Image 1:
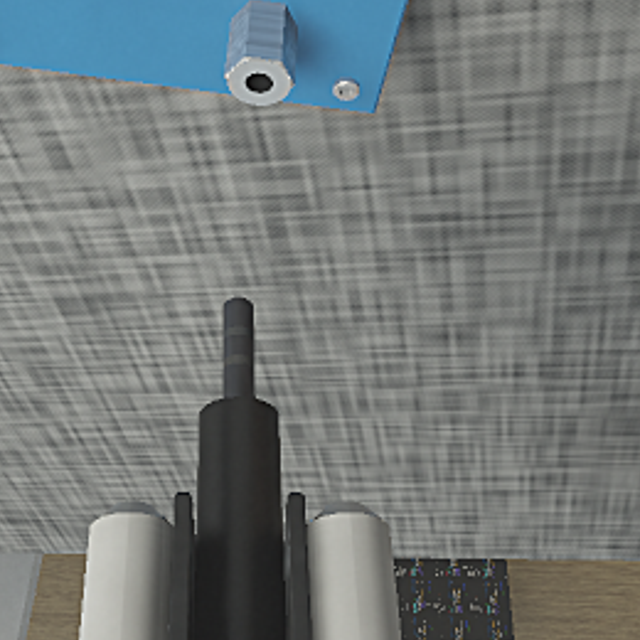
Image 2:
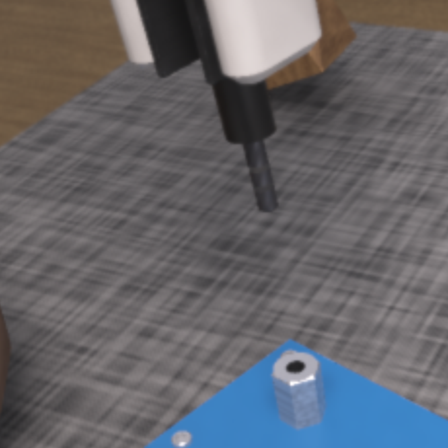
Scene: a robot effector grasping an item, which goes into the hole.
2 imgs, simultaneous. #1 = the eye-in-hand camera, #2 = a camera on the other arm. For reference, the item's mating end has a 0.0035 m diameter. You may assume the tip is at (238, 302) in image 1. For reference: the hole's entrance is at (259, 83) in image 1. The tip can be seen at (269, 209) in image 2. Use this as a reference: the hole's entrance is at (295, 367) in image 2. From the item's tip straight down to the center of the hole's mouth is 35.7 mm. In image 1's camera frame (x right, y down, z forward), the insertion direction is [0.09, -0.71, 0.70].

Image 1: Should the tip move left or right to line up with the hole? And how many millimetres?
0 mm
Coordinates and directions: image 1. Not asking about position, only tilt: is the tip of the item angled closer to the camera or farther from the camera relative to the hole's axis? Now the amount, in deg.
0°
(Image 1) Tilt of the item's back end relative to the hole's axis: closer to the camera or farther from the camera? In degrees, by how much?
0°
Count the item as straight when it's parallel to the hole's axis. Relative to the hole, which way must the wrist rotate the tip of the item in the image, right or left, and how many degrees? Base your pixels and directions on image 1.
Right, 5 degrees
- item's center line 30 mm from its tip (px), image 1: (239, 575)
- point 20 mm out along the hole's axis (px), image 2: (281, 283)
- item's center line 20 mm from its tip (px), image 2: (242, 97)
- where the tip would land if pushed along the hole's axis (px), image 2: (295, 367)
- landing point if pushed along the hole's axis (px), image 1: (258, 82)
